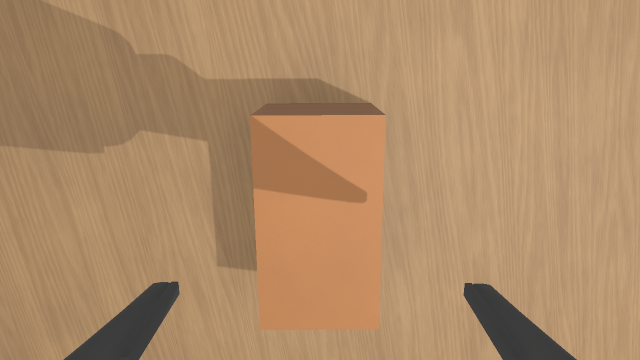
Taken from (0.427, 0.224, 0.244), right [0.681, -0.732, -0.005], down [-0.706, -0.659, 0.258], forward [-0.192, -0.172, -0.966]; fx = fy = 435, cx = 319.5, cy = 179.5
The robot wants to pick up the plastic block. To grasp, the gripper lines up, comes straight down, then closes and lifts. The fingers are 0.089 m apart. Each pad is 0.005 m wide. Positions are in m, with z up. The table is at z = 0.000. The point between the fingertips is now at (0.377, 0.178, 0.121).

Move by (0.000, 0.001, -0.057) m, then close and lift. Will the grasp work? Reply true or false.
false

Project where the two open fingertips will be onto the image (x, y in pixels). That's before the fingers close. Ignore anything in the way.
(218, 220) and (421, 221)

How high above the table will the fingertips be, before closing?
0.064 m

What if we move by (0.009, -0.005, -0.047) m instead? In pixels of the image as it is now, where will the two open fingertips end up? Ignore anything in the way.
(238, 225) and (453, 225)

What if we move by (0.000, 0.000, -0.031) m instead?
(205, 247) and (438, 248)

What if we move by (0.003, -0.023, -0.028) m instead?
(254, 283) and (487, 284)

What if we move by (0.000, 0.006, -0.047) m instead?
(204, 222) and (418, 223)

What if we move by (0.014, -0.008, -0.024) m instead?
(242, 243) and (487, 244)

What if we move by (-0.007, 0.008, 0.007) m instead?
(137, 296) and (435, 297)
